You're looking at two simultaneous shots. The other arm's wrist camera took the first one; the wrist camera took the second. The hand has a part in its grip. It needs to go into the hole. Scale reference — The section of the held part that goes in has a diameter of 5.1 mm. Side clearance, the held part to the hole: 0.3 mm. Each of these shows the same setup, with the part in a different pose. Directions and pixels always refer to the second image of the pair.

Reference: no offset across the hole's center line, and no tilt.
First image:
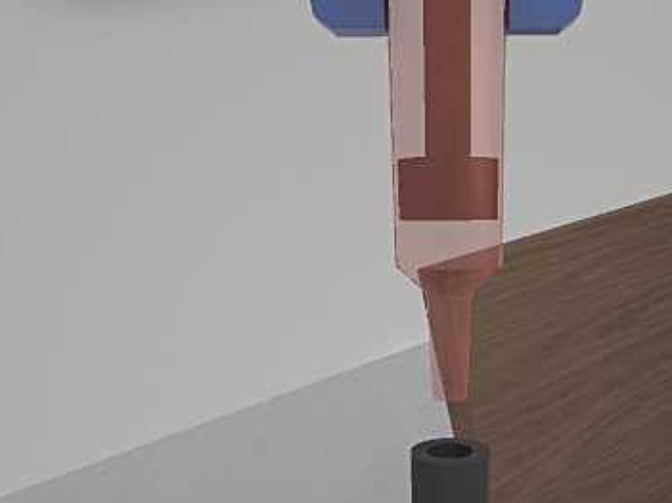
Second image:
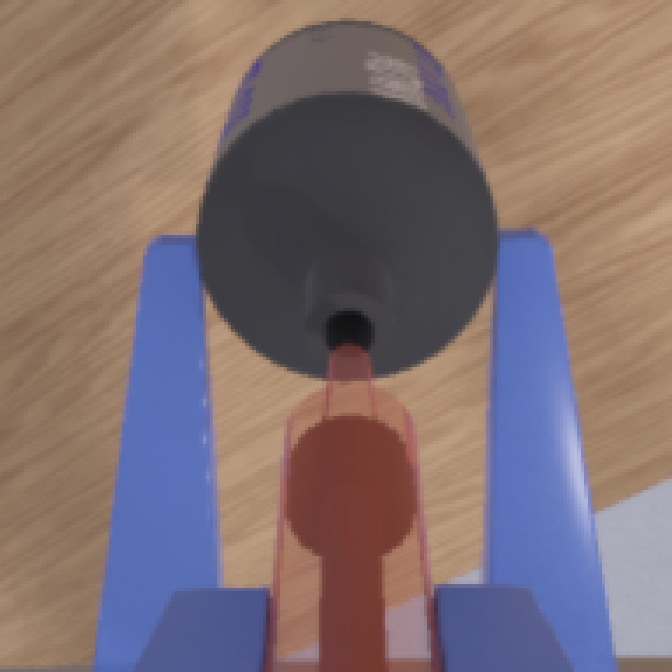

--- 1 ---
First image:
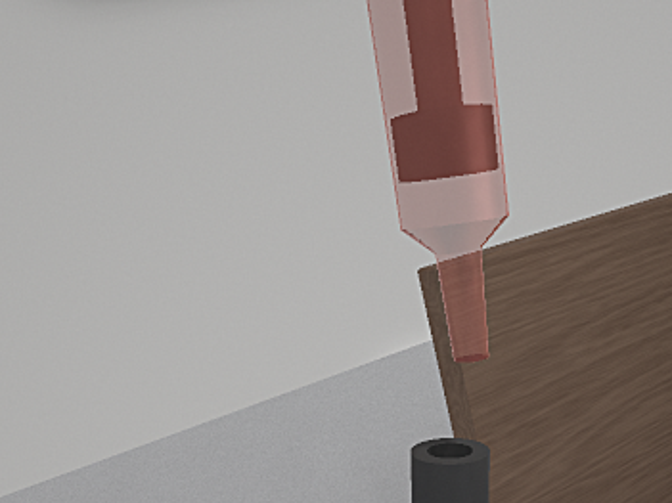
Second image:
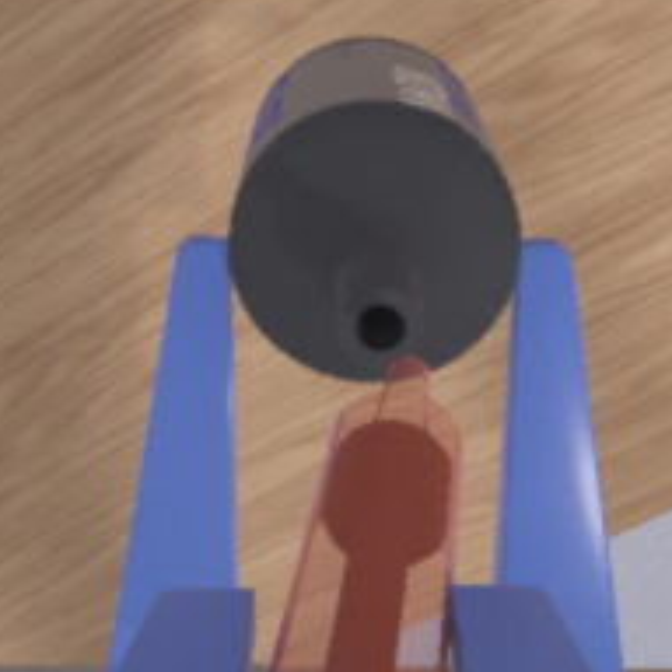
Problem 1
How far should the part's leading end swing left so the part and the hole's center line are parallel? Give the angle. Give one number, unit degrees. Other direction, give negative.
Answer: +7
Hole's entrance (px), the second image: [380, 328]
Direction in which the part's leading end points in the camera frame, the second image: [0.12, -0.31, 0.94]

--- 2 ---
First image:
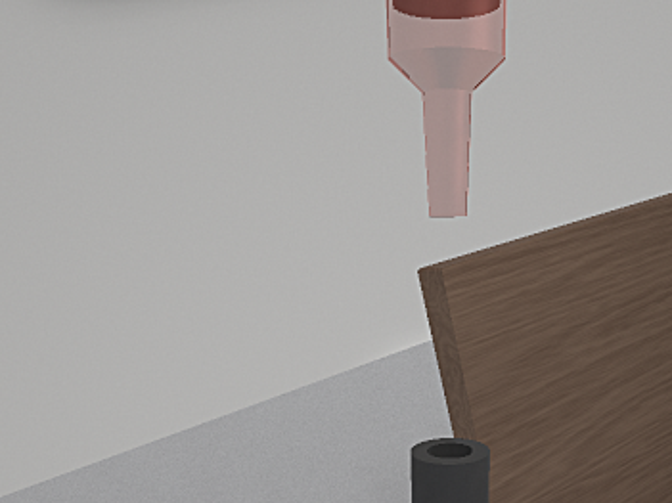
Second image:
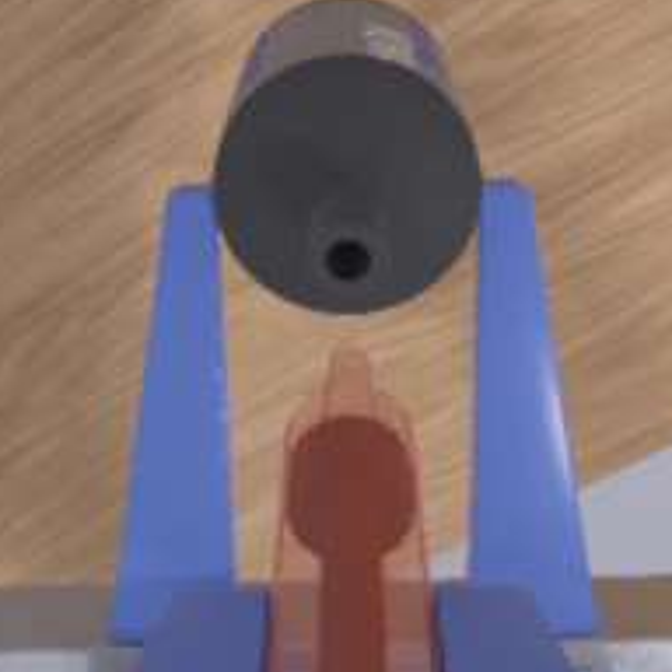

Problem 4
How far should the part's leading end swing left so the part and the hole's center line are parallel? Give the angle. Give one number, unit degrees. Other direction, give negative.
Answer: 0

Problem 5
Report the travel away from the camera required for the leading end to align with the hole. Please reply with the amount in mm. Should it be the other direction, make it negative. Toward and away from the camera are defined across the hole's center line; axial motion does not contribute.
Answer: 0.0
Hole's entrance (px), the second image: [348, 260]
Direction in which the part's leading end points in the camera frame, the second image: [0.00, -0.34, 0.94]

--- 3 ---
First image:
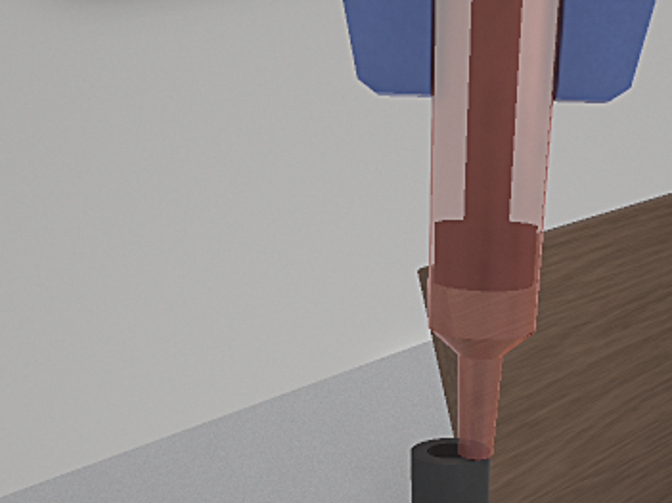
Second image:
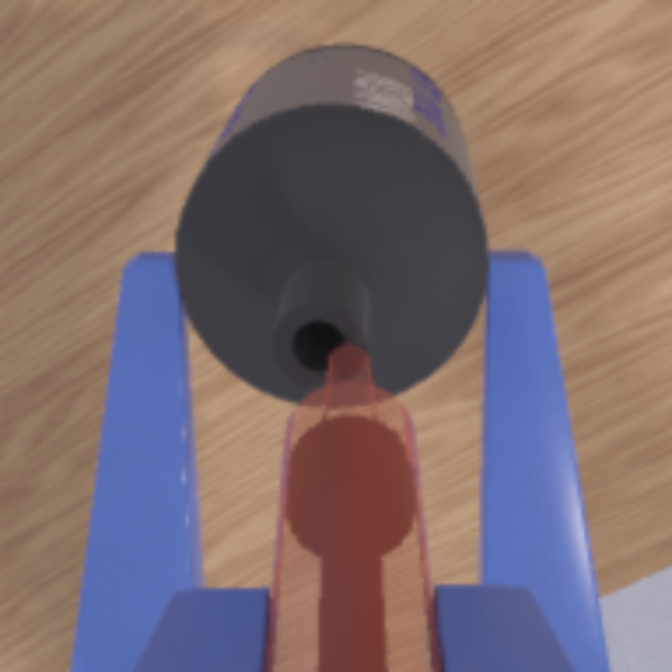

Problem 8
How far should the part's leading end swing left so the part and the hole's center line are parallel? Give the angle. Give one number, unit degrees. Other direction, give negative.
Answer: -3

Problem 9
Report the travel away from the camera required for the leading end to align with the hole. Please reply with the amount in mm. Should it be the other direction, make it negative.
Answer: -1.3
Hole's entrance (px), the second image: [319, 346]
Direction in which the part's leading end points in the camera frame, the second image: [0.00, -0.34, 0.94]

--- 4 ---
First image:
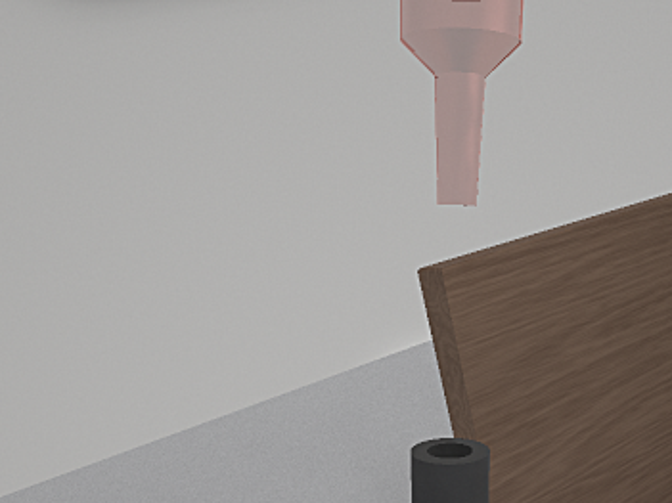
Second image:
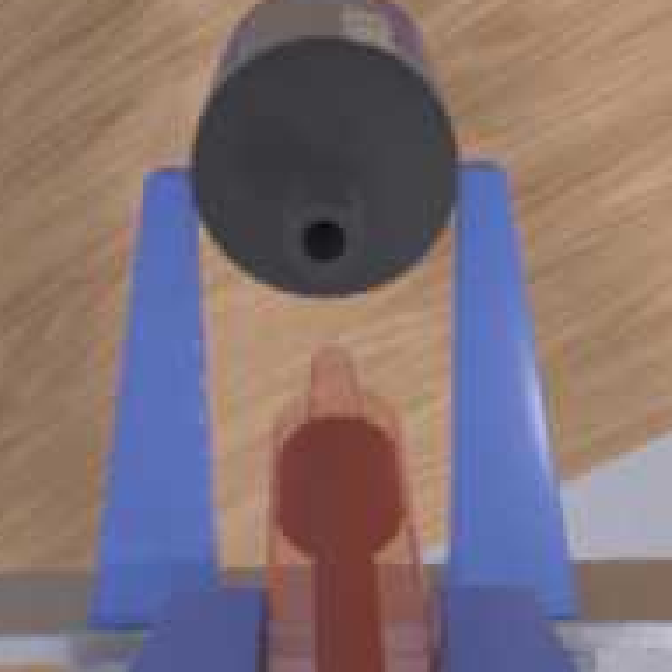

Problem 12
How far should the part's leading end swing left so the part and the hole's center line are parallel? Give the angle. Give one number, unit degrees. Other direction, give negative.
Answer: -2

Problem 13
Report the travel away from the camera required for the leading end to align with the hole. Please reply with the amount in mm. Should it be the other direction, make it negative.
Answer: -1.8
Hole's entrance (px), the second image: [324, 240]
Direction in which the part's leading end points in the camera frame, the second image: [-0.04, -0.34, 0.94]

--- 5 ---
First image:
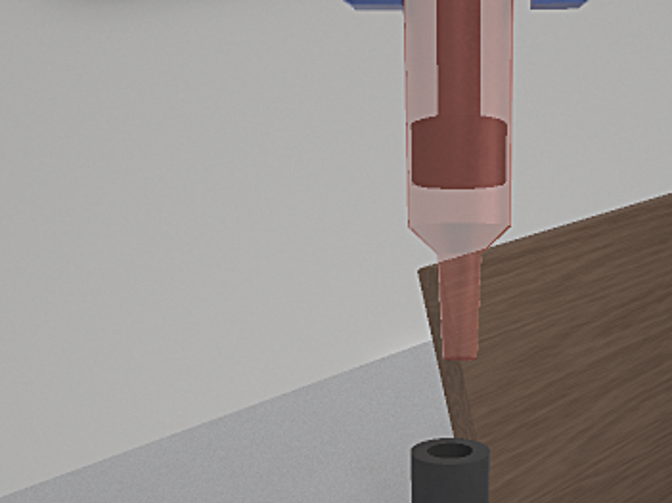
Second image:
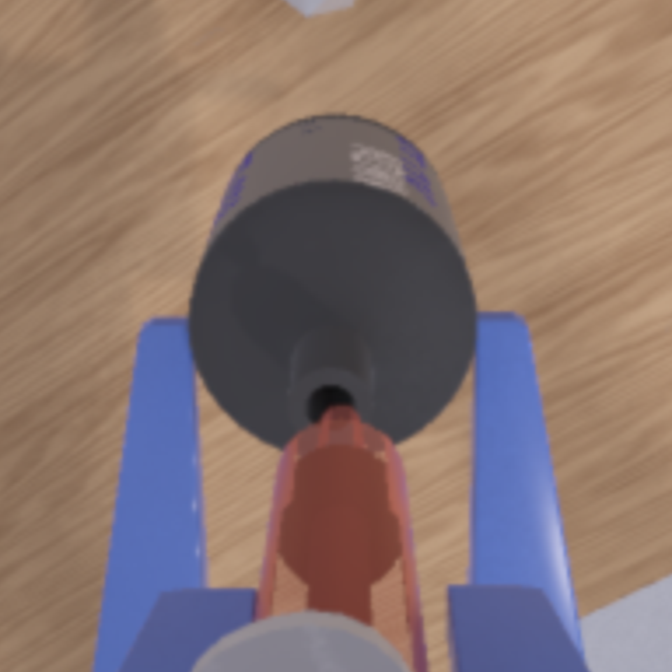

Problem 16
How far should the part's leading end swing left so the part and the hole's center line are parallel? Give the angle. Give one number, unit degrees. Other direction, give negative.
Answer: 0

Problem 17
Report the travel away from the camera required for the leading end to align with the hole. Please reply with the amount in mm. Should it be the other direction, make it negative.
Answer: +3.0
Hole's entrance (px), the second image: [330, 407]
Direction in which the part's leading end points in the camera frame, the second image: [0.00, -0.16, 0.99]
